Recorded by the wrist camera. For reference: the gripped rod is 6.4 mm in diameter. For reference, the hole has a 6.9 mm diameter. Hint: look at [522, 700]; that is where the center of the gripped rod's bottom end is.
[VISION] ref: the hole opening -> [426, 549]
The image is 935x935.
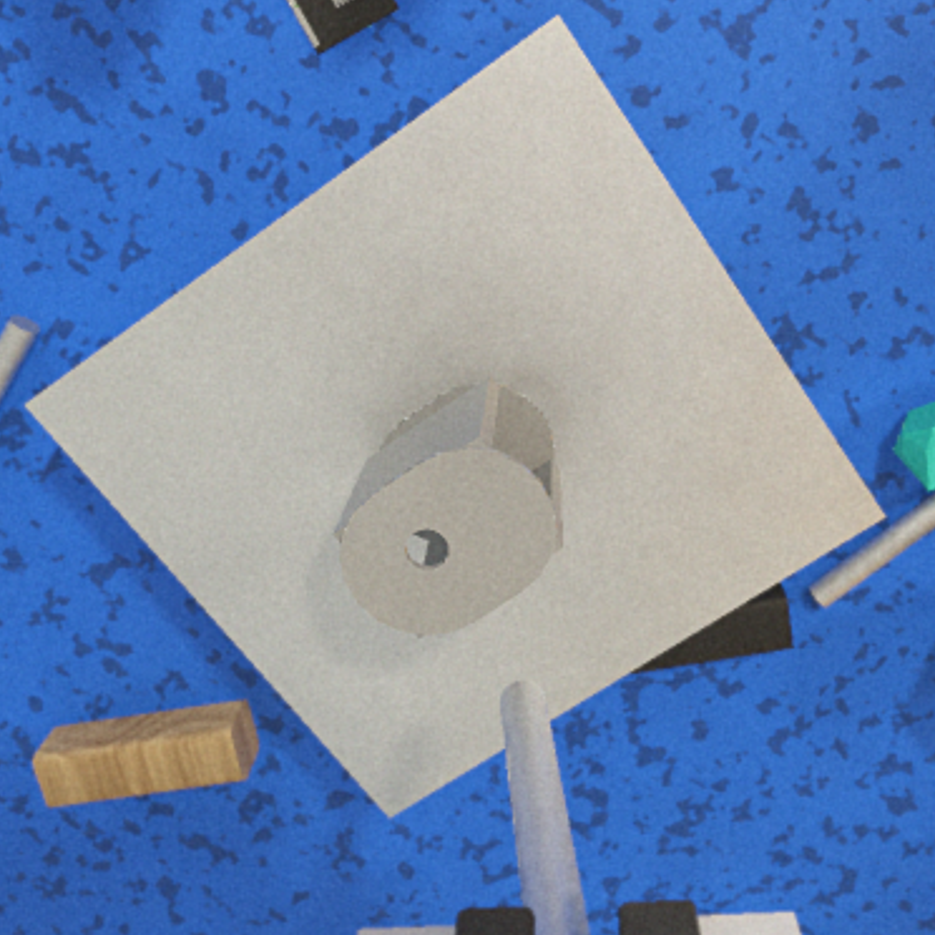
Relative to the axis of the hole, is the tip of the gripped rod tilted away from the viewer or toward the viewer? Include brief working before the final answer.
If it were straight, the gripped rod would be seen about 33° from end-on
It's seen about 32° from end-on
Its tail end leans 33 - 32 = 1° toward the viewer, so its tip points away from the viewer
Answer: Away
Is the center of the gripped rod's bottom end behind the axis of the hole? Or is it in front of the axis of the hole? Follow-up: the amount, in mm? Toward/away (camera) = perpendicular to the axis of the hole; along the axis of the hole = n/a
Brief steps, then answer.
Tip at [522, 700], hole at [426, 549]
Gap along the axis ≈ 22.2 mm
Pushed straight in, it lands at [524, 621]
Its miss has a component of 59.6 px away from the viewer
Scale that way ≈ 5.73 px/mm
Offset = 59.6 / 5.73 = 10.4 mm
Answer: Behind, 10.4 mm
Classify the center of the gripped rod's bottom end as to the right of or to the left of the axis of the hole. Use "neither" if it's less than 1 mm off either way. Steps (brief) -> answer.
Tip at [522, 700], hole at [426, 549]
Gap along the axis ≈ 22.2 mm
Pushed straight in, it lands at [524, 621]
Its miss has a component of 106.3 px to the right
Scale that way ≈ 6.35 px/mm
Offset = 106.3 / 6.35 = 16.7 mm
Answer: Right
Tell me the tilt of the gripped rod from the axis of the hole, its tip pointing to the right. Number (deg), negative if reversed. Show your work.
Tip at [522, 700]
30 mm back along its center line: [544, 847]
If it were straight, that would be at [517, 851]
The difference has a component of 26.6 px to the right
At about 8.84 px/mm, that's 26.6 / 8.84 = 3.0 mm
Its tail end leans asin(3.0 / 30) = 6° that way, so its tip points to the left
Answer: -6
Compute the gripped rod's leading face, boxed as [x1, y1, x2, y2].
[499, 680, 545, 720]
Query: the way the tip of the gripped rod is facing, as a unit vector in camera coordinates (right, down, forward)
[-0.12, -0.27, 0.95]
